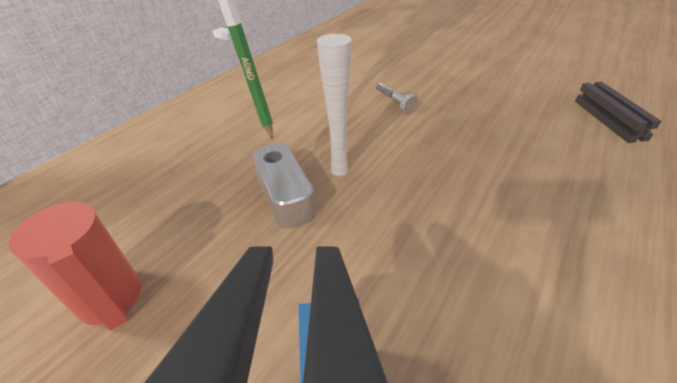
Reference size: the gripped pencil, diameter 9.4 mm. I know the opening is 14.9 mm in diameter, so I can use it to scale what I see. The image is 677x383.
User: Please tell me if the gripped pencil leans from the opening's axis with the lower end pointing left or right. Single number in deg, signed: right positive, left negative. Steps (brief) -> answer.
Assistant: Lower end at (272, 138)
50 mm back along its center line: (250, 73)
If it were straight, that would be at (260, 73)
The difference has a component of 9.7 px left
At about 1.56 px/mm, that's 9.7 / 1.56 = 6.2 mm
Its rear end leans asin(6.2 / 50) = 7° that way, so its lower end points right
So: 7
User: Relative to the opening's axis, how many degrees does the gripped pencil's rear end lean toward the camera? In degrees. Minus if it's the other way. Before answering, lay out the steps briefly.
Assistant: If it were straight, the gripped pencil would be seen about 57° from end-on
It's seen about 62° from end-on
Its rear end leans 62 - 57 = 5° away from the camera, so its lower end points toward the camera
So: -5
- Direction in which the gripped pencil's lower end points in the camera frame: [0.17, 0.77, 0.62]
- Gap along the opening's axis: 15.8 mm
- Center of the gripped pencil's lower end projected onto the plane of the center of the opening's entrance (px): (275, 156)
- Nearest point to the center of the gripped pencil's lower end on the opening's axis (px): (269, 139)
